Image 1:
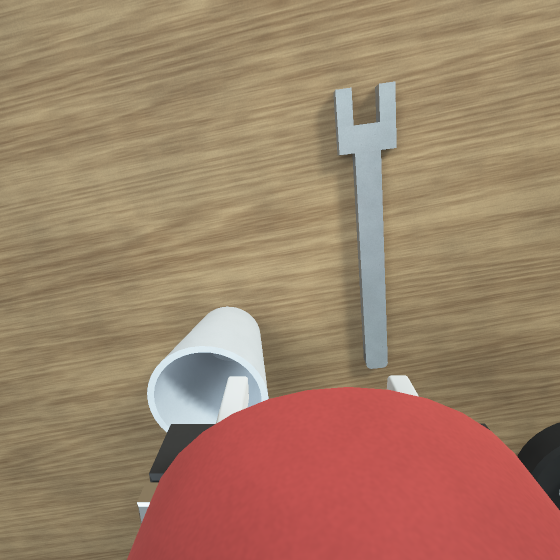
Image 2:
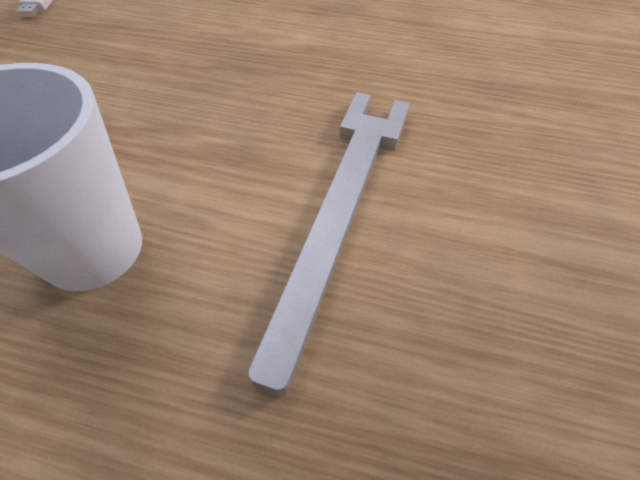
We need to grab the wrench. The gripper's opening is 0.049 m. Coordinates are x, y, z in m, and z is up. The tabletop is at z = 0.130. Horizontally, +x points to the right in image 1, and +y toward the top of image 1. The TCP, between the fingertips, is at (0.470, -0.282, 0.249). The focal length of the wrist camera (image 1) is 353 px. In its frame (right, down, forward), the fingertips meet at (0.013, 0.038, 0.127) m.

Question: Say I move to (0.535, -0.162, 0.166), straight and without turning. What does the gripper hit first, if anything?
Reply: Nothing
